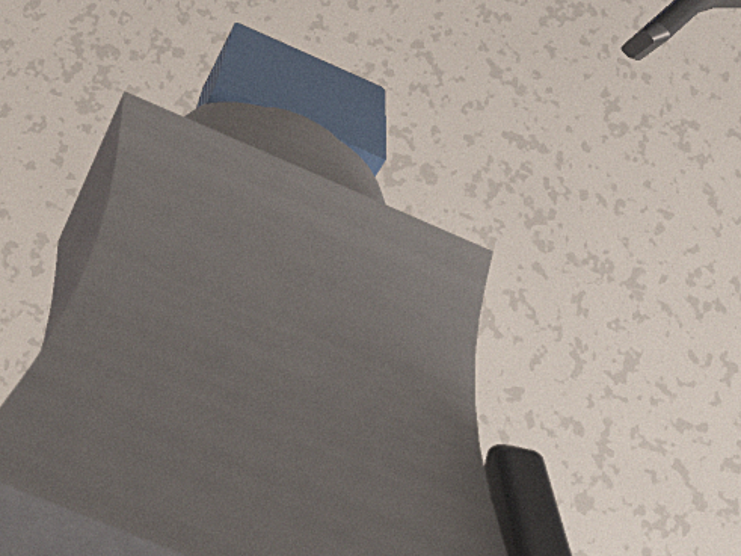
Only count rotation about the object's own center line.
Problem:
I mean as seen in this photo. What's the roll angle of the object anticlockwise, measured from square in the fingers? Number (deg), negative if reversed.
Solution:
-20

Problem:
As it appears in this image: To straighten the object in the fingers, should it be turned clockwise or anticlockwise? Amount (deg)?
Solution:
Anticlockwise, 20°
